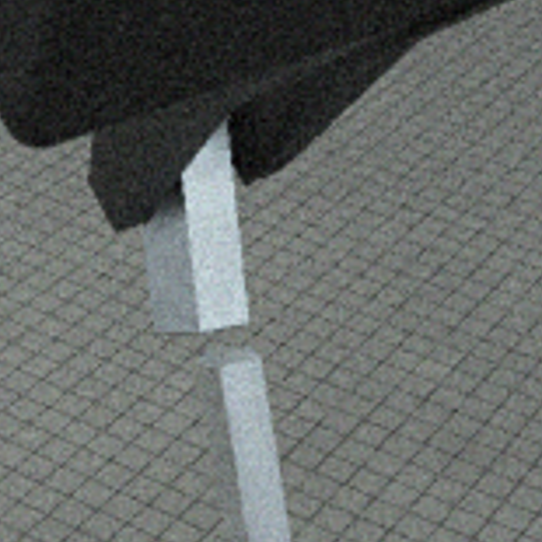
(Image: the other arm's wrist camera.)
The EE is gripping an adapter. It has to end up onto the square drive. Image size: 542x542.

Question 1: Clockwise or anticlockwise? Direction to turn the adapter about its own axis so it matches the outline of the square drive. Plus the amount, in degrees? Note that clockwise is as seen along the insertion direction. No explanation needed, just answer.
2° clockwise

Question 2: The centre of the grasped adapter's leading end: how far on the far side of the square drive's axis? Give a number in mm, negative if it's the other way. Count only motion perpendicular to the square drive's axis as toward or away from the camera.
-1

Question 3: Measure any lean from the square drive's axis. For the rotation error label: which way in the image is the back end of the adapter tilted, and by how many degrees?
Right, 3°
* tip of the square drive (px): (227,349)
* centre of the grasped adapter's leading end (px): (203,325)
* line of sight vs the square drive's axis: 78°
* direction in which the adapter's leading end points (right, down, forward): [0.12, 0.98, 0.18]
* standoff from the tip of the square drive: 4 mm
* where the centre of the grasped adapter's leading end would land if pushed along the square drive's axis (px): (207,354)
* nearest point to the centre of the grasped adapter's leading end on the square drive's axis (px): (222,320)
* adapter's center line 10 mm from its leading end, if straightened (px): (189,246)
